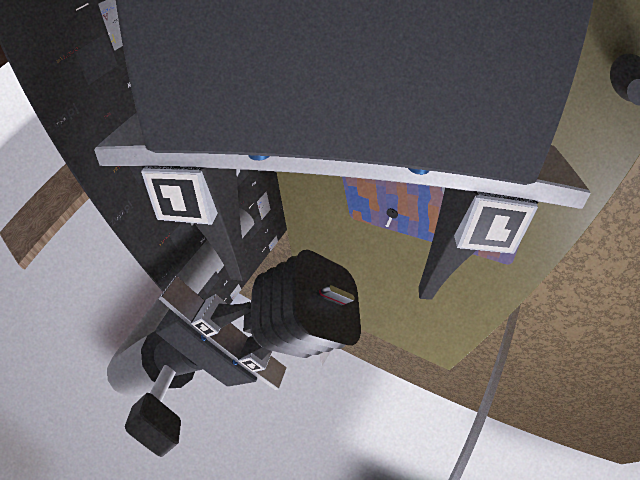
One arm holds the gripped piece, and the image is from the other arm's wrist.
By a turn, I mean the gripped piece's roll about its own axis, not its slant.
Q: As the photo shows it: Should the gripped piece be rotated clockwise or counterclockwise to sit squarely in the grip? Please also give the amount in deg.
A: clockwise, 24 degrees
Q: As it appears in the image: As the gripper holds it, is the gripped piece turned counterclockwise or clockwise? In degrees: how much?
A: counterclockwise, 24 degrees
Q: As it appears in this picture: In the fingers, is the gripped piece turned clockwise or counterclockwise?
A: counterclockwise
